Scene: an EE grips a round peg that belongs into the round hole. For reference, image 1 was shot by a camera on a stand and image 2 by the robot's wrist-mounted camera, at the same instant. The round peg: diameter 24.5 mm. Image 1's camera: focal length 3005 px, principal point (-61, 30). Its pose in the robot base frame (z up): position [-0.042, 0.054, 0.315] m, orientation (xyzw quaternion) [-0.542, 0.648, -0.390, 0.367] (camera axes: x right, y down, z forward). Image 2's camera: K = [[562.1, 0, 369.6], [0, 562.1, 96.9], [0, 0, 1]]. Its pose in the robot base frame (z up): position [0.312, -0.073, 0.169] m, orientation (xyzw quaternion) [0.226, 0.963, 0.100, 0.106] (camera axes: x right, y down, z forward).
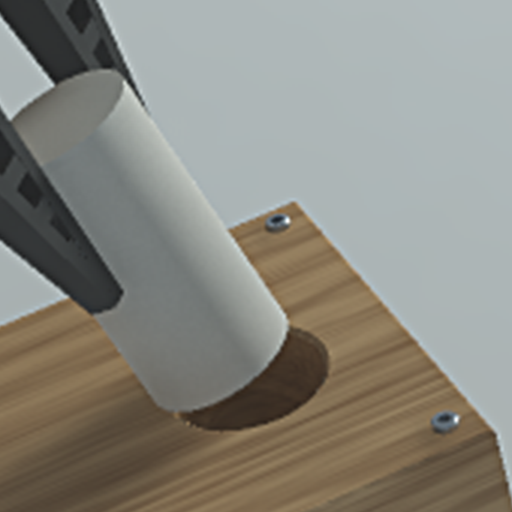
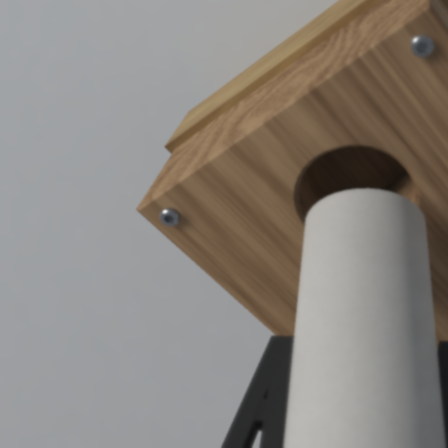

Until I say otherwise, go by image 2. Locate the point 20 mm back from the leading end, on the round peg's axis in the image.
(365, 320)
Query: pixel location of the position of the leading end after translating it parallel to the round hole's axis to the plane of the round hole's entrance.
(366, 209)
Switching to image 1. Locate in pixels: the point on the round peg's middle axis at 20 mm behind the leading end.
(153, 262)
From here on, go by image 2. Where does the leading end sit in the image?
(365, 226)
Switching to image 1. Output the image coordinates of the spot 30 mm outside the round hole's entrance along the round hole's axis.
(201, 222)
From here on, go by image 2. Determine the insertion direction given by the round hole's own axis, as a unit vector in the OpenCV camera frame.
[0.02, -0.43, 0.90]
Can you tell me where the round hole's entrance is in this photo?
(356, 199)
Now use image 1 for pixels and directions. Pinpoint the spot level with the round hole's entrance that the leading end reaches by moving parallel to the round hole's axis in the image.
(227, 384)
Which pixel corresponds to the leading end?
(219, 357)
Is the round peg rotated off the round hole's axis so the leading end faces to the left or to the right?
right
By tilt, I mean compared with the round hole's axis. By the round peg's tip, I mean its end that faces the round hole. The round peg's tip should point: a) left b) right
a
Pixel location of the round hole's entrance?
(246, 376)
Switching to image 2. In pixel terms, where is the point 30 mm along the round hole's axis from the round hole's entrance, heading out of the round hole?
(349, 308)
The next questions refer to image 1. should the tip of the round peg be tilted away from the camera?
yes
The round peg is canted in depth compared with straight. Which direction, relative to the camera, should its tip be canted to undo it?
Away from the camera
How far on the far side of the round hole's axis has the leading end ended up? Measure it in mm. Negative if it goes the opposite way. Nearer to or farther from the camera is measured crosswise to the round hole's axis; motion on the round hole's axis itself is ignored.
-1
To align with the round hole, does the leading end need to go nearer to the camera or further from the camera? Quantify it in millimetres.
1 mm further
